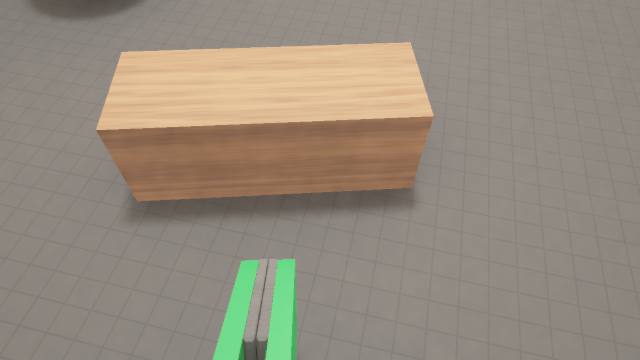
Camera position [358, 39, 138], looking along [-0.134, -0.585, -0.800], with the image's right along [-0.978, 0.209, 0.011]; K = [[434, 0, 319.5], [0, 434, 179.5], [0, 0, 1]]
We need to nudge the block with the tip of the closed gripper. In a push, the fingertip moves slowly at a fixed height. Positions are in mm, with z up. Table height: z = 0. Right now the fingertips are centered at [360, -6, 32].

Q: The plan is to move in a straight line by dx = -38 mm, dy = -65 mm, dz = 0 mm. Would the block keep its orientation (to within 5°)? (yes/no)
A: no

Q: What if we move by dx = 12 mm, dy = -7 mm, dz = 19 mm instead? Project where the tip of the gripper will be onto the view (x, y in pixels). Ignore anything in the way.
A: [206, 240]
